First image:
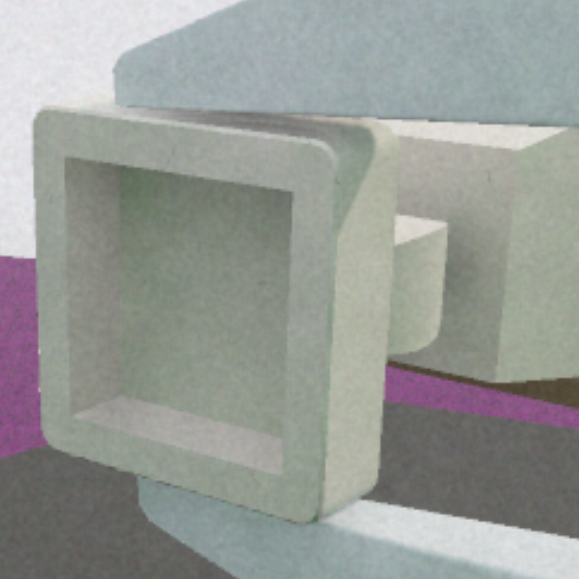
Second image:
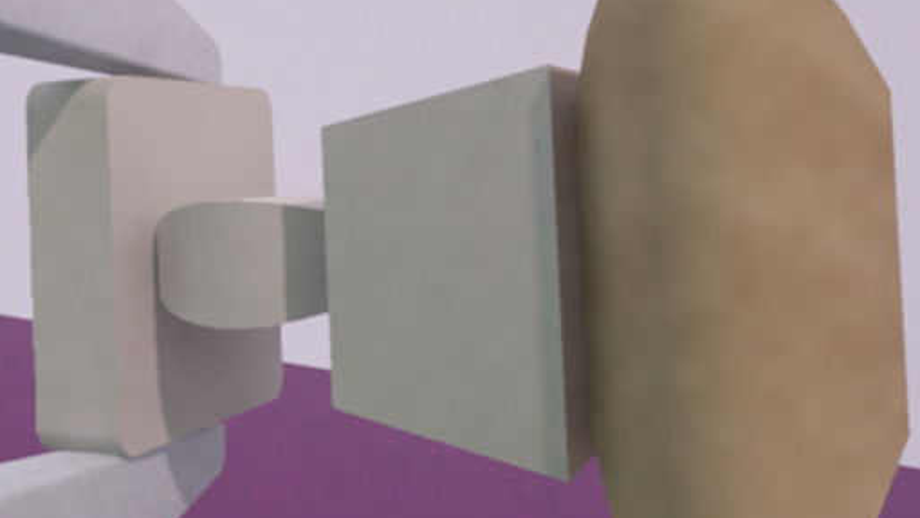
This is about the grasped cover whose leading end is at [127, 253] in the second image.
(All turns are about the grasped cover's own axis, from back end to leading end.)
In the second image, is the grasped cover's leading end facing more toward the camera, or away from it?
Away
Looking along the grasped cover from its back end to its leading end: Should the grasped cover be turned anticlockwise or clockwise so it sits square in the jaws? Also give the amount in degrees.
Clockwise, 4°
